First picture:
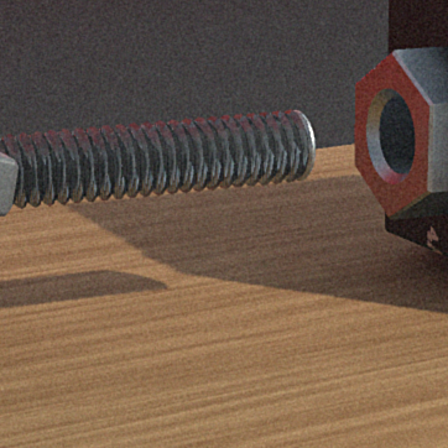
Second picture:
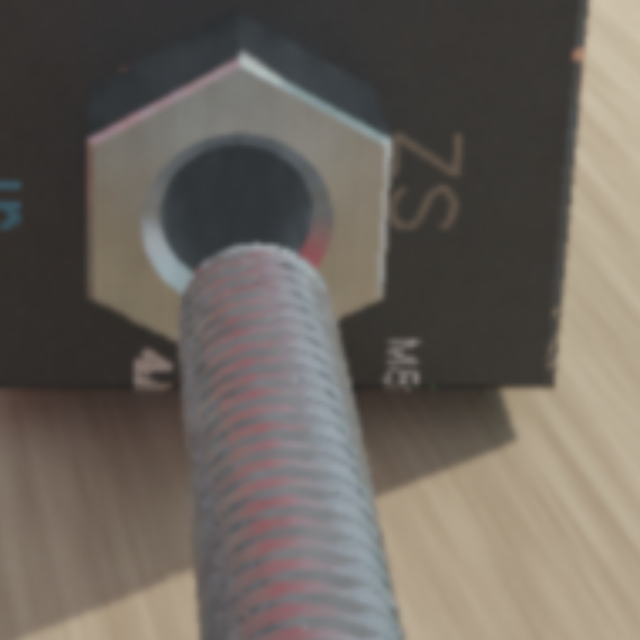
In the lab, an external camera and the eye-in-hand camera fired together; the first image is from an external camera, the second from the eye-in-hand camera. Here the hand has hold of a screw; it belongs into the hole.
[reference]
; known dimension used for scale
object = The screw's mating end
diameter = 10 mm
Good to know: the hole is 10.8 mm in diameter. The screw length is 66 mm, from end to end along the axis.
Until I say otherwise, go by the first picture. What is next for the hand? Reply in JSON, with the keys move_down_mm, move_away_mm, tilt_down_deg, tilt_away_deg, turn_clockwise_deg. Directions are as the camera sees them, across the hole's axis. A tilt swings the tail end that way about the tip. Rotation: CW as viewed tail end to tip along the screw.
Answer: {"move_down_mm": -0.1, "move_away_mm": 0.3, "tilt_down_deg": 0, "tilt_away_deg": 0, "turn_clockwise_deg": 0}
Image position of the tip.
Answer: (300, 145)
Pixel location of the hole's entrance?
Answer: (390, 136)
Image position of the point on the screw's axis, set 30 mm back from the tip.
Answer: (94, 164)
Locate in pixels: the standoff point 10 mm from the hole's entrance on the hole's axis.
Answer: (325, 142)
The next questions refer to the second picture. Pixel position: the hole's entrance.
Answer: (237, 222)
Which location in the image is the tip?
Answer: (254, 311)
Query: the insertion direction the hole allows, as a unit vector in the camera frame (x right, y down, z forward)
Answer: [0.00, -0.39, 0.92]
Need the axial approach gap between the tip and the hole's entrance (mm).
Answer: 14.1 mm
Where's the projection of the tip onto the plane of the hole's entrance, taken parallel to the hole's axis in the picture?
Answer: (241, 222)
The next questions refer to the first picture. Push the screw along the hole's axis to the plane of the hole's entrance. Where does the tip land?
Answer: (391, 136)
